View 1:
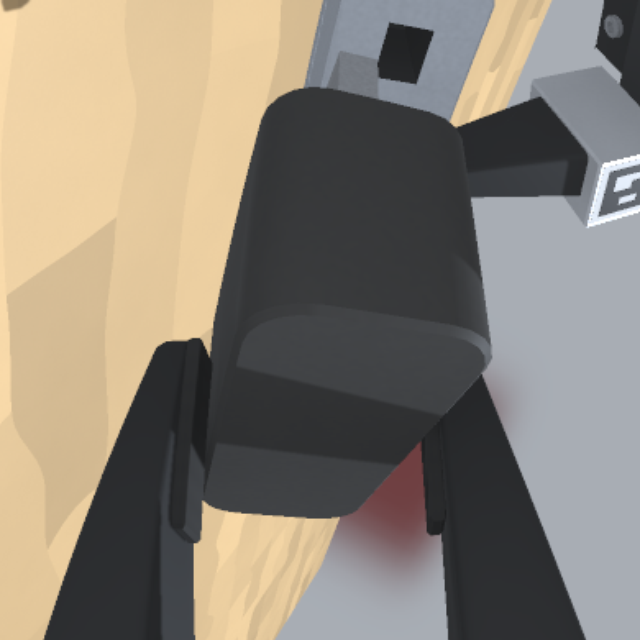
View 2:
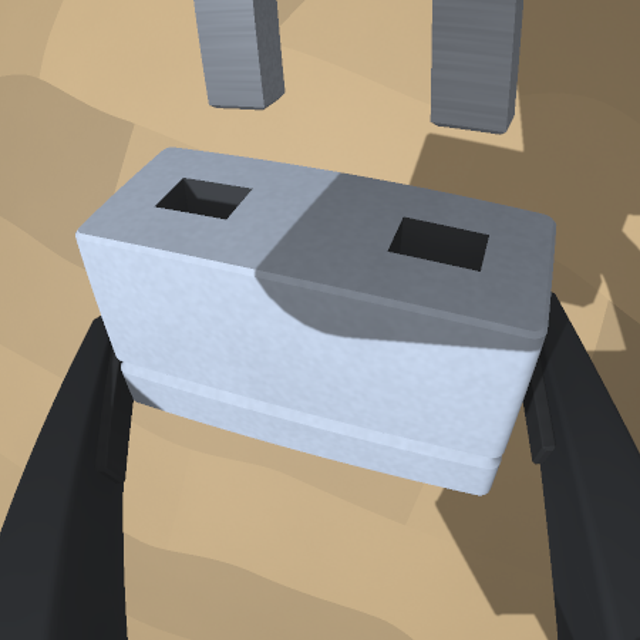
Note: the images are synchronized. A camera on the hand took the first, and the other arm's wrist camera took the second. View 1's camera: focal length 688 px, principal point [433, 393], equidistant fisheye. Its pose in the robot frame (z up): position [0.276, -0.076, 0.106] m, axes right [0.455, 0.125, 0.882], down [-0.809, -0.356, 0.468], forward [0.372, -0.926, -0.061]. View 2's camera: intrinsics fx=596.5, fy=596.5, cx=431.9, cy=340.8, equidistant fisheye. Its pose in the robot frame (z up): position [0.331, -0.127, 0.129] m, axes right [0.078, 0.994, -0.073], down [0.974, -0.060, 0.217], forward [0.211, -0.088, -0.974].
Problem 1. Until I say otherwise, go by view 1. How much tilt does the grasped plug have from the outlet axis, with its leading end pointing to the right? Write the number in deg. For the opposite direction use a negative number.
+3

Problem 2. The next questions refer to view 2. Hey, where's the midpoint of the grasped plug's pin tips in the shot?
[352, 110]

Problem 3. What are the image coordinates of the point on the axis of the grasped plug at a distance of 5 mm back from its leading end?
[349, 57]

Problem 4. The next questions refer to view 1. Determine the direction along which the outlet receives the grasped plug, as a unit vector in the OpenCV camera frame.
[-0.12, -0.84, 0.54]

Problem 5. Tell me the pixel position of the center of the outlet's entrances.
[380, 127]

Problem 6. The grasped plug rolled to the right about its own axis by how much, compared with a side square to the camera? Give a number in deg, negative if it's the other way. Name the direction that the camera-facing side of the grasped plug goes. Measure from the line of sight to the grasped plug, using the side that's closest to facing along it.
+13

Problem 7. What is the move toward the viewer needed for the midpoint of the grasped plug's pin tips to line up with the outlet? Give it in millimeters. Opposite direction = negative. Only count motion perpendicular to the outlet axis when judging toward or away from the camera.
-3

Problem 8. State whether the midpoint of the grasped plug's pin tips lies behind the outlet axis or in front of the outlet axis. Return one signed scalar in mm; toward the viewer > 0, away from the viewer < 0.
+3

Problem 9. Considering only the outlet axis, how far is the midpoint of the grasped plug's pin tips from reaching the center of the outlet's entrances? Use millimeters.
7 mm

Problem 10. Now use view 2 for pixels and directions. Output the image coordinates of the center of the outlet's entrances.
[314, 217]

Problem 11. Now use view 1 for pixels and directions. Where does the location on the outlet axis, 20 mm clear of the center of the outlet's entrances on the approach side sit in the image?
[394, 235]

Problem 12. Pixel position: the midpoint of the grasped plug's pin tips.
[322, 148]

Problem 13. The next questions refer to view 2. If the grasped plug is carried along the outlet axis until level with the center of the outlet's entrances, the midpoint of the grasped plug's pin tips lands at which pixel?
[349, 176]

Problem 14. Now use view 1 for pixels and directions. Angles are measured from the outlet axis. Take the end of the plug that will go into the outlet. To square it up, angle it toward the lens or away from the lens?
Away from the lens

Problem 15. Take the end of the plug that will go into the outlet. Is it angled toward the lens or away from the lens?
Toward the lens

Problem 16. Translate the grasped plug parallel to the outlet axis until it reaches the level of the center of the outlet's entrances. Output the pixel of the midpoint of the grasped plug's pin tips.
[321, 115]

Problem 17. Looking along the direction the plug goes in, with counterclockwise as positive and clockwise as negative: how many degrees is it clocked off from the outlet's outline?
-5°

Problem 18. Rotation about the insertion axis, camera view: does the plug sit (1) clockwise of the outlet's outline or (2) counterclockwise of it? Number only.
1

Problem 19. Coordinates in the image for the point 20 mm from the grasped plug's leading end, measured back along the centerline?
[316, 285]

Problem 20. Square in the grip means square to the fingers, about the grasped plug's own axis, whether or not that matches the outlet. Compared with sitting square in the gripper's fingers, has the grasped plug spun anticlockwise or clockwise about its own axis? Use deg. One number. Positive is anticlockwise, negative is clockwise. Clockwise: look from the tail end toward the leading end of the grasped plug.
-19

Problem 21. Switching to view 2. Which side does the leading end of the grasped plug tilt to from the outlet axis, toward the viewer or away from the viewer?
toward

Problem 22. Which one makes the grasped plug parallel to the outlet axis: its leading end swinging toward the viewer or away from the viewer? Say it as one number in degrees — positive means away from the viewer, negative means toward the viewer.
+3
